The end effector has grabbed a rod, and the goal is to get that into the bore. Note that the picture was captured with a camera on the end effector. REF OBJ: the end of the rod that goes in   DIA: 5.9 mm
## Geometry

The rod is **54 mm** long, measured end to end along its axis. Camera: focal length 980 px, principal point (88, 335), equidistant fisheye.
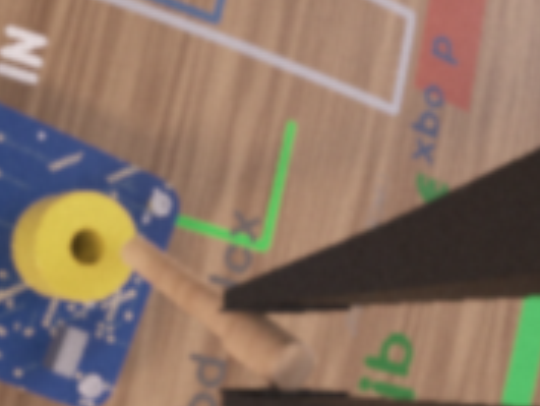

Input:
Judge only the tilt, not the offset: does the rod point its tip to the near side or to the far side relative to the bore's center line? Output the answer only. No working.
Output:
Near side
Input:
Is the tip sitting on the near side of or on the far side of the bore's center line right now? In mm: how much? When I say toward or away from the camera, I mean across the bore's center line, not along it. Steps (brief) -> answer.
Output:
Tip at (134, 251), bore at (87, 246)
Gap along the axis ≈ 2.4 mm
Pushed straight in, it lands at (129, 251)
Its miss has a component of 42.5 px to the far side
Scale that way ≈ 4.85 px/mm
Offset = 42.5 / 4.85 = 8.8 mm
Final answer: Far side, 8.8 mm
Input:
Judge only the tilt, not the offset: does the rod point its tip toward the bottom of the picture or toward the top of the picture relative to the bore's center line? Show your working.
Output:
Tip at (134, 251)
50 mm back along its center line: (281, 359)
If it were straight, that would be at (273, 257)
The difference has a component of 103.6 px toward the bottom of the picture
At about 6.81 px/mm, that's 103.6 / 6.81 = 15.2 mm
Its rear end leans asin(15.2 / 50) = 18° that way, so its tip points toward the top of the picture
Final answer: Up
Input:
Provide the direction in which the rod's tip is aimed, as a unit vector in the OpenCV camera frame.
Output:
[-0.40, -0.39, 0.83]
